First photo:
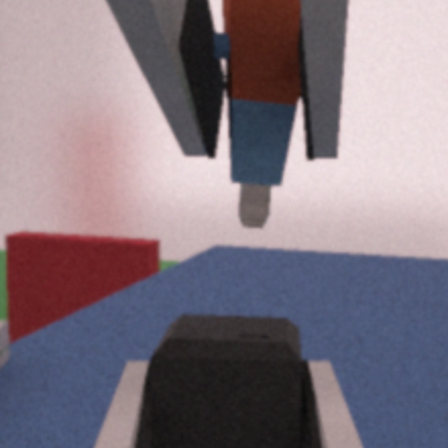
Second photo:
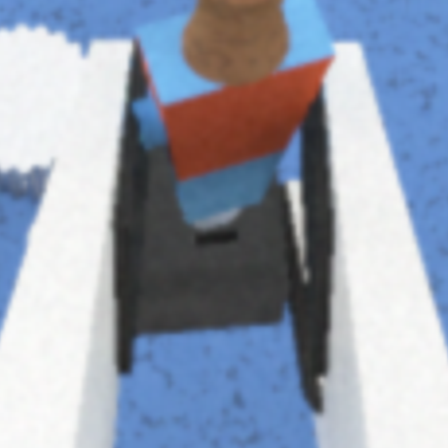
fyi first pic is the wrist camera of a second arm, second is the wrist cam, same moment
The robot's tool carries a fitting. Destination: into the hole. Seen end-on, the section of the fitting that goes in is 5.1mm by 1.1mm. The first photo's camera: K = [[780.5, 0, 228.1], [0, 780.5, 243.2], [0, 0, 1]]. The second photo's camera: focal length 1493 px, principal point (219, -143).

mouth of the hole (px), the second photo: (215, 237)
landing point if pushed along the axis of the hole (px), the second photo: (214, 267)
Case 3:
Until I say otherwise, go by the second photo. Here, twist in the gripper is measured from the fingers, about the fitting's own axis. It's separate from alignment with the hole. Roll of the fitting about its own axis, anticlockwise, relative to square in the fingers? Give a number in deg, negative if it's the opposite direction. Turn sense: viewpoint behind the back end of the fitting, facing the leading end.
20
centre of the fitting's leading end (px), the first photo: (252, 227)
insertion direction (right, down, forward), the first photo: [-0.02, 0.99, 0.14]
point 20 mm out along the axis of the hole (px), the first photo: (256, 215)
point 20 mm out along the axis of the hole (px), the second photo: (217, 185)
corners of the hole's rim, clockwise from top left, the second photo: (192, 233), (238, 230), (239, 241), (193, 245)
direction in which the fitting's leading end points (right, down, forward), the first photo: [-0.07, 1.00, 0.03]
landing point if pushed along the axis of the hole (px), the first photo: (249, 341)
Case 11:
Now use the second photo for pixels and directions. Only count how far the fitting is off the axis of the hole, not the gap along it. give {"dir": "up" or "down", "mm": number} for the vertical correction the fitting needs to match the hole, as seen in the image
{"dir": "up", "mm": 3.3}
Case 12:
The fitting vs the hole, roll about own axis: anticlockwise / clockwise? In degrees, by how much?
anticlockwise, 14 degrees
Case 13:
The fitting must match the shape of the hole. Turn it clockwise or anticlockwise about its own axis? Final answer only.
clockwise
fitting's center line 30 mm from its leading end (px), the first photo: (267, 37)
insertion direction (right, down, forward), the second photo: [-0.01, 0.48, 0.88]
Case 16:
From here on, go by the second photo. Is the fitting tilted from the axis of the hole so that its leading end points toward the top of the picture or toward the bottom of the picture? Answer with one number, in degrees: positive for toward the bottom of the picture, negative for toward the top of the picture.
6
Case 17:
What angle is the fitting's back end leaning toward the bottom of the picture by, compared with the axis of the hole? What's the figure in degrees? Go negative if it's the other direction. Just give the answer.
-6
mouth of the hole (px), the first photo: (253, 336)
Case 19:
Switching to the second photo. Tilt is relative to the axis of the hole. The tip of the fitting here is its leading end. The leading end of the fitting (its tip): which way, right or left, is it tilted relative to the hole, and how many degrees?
Left, 2°
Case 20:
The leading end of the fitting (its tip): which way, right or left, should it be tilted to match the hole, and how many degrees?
Right, 2°
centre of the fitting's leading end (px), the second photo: (215, 222)
